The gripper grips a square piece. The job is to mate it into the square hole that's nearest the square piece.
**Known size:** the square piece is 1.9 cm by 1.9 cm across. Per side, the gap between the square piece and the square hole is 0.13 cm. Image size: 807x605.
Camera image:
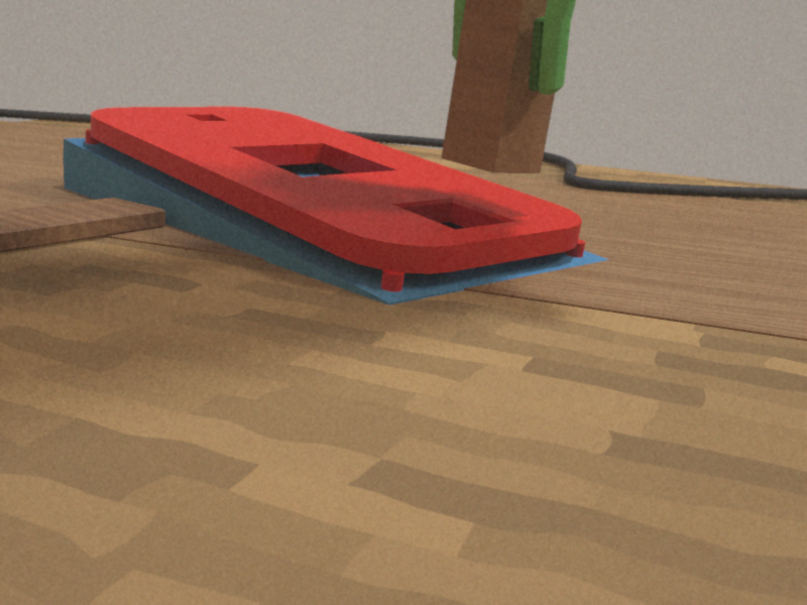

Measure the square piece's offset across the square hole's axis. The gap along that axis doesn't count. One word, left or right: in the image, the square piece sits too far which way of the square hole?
right
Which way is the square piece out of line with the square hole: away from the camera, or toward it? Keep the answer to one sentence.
It is out of line away from the camera.
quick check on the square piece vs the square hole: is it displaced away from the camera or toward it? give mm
away from the camera, 8.7 mm
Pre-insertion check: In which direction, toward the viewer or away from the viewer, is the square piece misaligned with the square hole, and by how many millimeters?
Away from the viewer, 8.7 mm
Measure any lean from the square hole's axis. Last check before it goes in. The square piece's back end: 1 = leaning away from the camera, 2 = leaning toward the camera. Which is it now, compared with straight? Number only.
1
